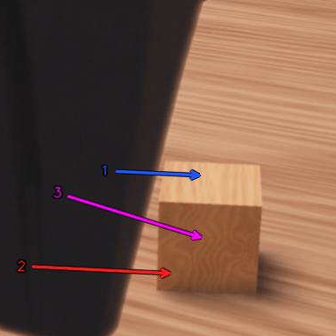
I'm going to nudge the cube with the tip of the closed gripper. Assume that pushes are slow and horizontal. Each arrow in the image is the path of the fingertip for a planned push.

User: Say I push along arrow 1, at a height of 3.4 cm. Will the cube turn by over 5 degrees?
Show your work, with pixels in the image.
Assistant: The push goes from (116, 171) to (198, 175).
In the image, it goes mostly right.
The center of mass is at (209, 226). Projected to the push's height, it's at (210, 194).
The push's line passes above the center of mass.
Pushing right, above the center of mass, turns it clockwise.
Answer: Yes.
